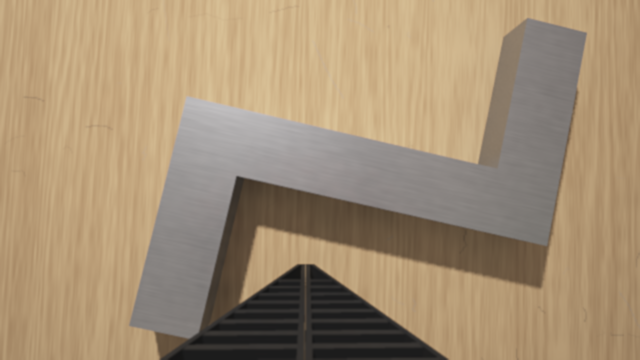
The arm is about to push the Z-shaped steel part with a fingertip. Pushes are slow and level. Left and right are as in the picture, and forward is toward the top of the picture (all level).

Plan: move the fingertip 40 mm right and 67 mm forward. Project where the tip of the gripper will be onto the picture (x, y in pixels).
[402, 112]

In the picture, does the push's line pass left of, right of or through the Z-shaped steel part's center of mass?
Through it

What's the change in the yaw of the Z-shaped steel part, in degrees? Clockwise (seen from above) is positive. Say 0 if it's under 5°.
0

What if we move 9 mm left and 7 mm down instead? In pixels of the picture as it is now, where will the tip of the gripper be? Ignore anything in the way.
[284, 271]

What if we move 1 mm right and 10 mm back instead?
[308, 300]

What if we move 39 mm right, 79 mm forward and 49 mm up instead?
[450, 20]
